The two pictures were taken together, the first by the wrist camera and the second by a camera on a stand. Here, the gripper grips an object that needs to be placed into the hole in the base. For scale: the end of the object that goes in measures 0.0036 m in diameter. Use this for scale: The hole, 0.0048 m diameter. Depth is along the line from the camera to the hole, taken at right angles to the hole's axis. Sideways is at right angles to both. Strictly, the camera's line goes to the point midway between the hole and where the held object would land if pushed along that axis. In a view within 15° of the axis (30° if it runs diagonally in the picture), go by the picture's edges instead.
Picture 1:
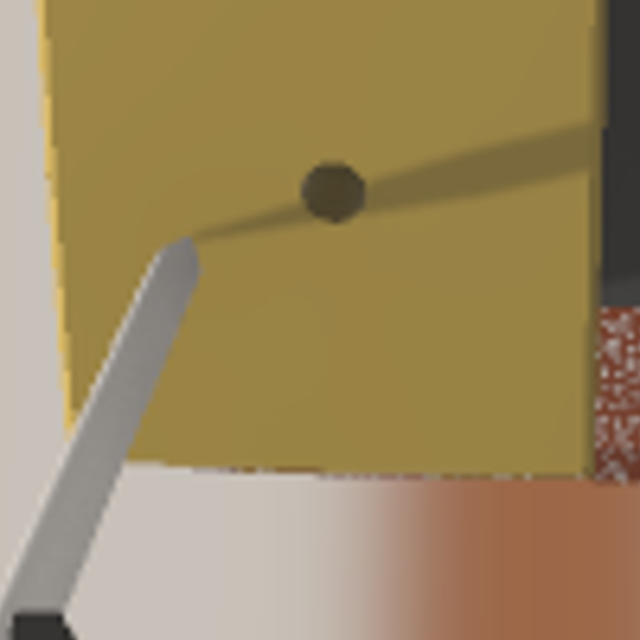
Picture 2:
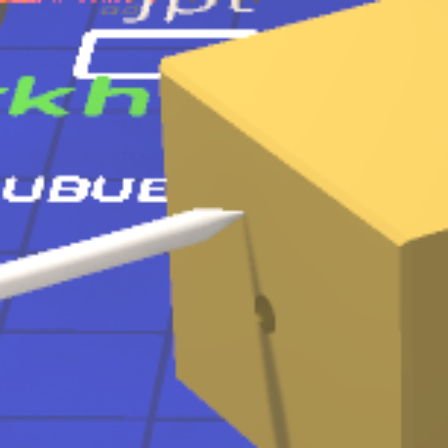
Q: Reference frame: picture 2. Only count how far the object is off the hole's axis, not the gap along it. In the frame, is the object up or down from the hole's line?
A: It's up from the line in the frame.
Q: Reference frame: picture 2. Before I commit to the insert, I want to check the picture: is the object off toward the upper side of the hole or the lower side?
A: It's off toward the upper side in the picture.
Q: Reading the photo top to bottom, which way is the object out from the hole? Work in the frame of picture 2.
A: Toward the top
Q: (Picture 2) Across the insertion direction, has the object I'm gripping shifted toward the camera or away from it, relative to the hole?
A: It has shifted toward the camera.
